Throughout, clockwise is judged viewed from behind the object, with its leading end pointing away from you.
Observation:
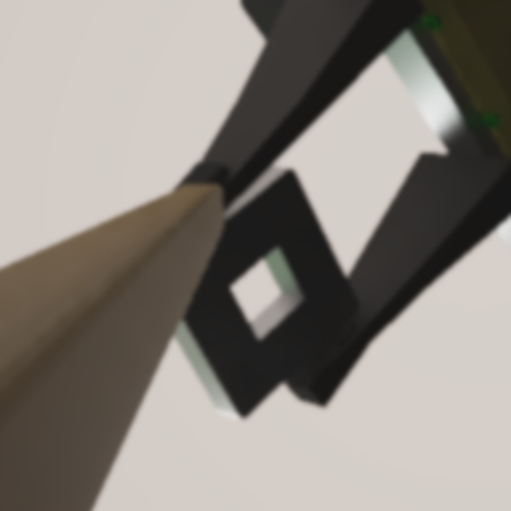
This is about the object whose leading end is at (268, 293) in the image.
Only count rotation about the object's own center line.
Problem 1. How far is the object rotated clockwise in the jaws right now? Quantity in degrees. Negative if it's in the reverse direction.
-12
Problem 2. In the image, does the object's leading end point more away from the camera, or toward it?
toward
